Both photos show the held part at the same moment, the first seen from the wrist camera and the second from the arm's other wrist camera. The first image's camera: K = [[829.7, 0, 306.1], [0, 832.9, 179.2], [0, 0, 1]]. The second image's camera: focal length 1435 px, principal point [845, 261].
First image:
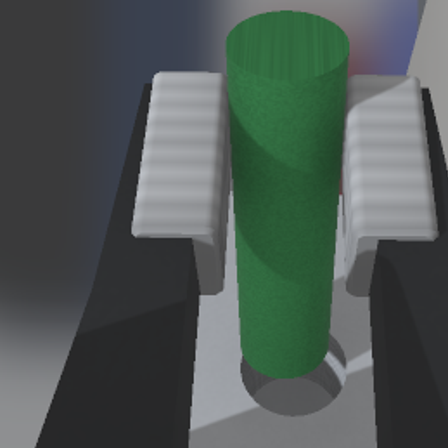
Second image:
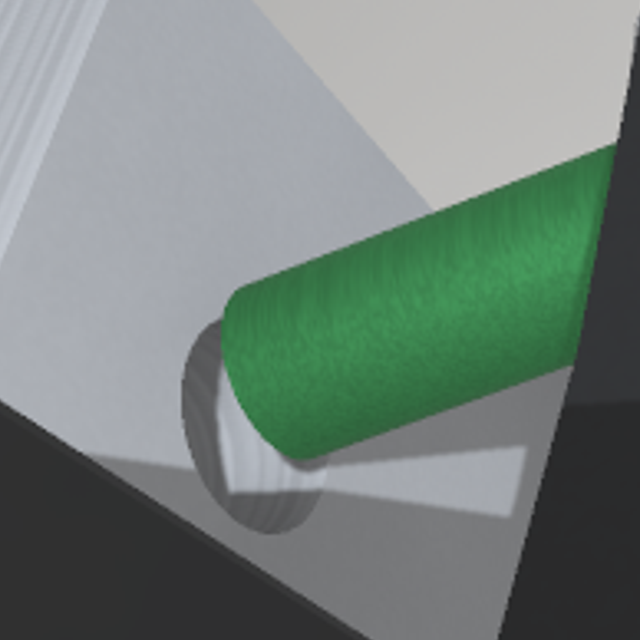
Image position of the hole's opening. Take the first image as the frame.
[293, 366]
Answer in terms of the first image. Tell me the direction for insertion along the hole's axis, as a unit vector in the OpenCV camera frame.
[-0.03, 0.66, 0.75]
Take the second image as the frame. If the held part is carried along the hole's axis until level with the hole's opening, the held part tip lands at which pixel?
[254, 379]
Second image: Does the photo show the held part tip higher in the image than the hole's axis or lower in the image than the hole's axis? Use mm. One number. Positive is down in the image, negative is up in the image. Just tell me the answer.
-3.1
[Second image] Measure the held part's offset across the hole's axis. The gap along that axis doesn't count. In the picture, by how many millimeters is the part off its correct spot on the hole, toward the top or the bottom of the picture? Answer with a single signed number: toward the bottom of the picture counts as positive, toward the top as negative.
-3.1 mm
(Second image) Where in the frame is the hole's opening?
[259, 423]
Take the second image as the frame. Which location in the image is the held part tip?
[282, 371]
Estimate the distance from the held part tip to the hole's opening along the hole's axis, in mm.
2.3
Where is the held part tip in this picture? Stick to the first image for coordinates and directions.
[284, 340]
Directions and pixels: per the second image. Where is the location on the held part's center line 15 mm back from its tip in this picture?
[471, 300]
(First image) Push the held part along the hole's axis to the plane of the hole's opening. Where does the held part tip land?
[284, 348]
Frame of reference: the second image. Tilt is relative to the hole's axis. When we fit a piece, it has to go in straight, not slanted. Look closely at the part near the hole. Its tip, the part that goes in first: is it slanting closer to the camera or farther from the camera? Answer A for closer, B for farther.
A
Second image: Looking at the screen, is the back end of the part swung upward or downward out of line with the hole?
upward
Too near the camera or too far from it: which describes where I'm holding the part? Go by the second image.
Too far from it.
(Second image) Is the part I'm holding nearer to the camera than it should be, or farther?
It's farther than it should be.
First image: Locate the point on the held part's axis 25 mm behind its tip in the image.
[285, 222]
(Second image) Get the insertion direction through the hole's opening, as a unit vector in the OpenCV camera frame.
[-0.94, 0.26, 0.21]
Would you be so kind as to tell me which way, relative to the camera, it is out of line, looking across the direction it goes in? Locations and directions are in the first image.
Away from the camera
